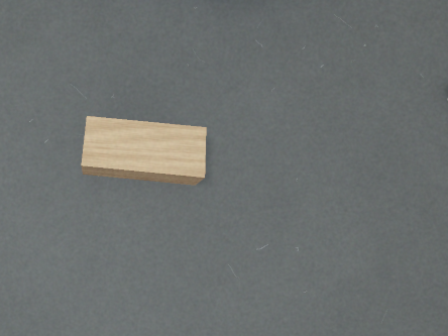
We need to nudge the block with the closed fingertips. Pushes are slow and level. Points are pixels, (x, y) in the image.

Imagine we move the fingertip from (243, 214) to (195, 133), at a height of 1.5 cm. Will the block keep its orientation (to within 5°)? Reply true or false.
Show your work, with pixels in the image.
In the image, it goes mostly up.
The center of mass is at (142, 151).
The push's line passes right of the center of mass.
Pushing up, right of the center of mass, turns it counterclockwise.
Answer: false
